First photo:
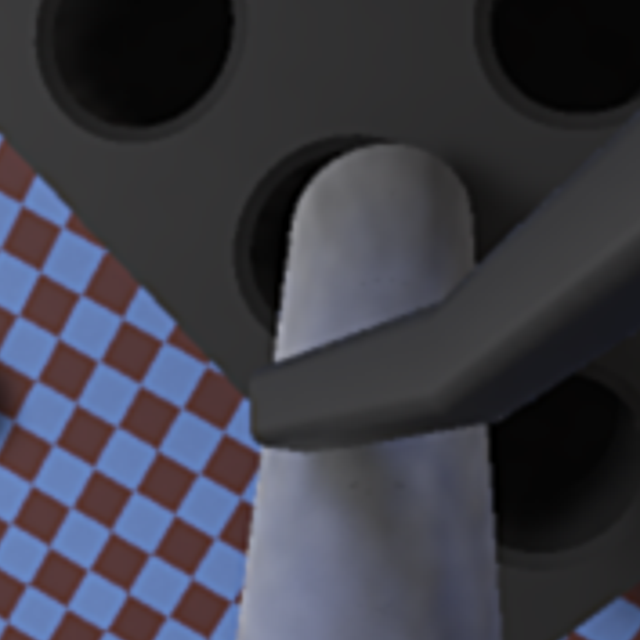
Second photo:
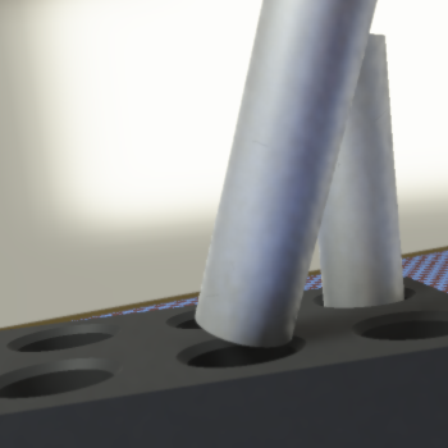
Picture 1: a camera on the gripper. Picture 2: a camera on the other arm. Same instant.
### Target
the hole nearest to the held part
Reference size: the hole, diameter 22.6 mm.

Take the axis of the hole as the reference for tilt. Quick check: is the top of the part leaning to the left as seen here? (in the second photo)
No.
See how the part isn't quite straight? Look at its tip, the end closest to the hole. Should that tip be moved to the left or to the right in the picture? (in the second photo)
Right
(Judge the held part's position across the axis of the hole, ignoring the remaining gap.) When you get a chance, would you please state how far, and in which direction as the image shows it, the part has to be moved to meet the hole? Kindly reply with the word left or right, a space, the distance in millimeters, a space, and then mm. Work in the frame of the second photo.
left 1 mm
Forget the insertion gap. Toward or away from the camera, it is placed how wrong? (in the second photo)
Too far away from the camera
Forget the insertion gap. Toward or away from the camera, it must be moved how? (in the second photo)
Toward the camera
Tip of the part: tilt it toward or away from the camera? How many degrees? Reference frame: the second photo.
Toward, 10°
